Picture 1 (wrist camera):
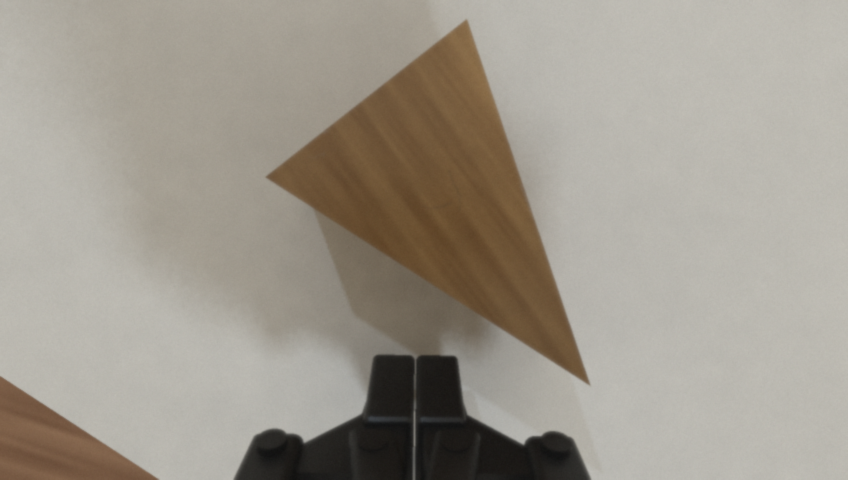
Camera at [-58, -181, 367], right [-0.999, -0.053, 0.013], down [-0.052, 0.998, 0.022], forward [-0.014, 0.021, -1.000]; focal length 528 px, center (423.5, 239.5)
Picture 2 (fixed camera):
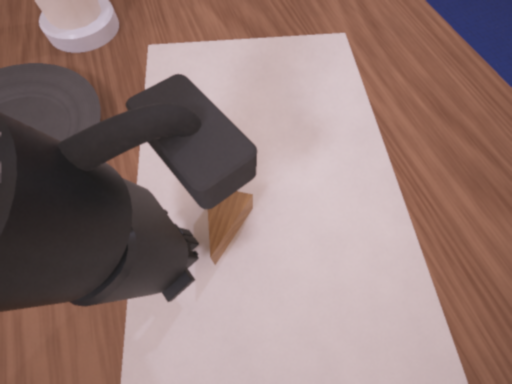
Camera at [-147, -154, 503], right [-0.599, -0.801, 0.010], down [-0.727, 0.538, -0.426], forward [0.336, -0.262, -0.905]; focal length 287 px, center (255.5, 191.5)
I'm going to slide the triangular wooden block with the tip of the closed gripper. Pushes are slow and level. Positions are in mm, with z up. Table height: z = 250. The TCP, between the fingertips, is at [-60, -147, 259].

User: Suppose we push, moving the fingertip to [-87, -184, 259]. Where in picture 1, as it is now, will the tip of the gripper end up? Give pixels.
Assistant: [559, 219]

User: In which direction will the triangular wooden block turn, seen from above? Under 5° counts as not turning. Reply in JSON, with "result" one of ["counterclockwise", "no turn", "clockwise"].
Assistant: {"result": "counterclockwise"}

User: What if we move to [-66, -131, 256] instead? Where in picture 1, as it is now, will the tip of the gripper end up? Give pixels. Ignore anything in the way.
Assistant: [440, 466]

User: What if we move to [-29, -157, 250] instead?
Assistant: [280, 330]
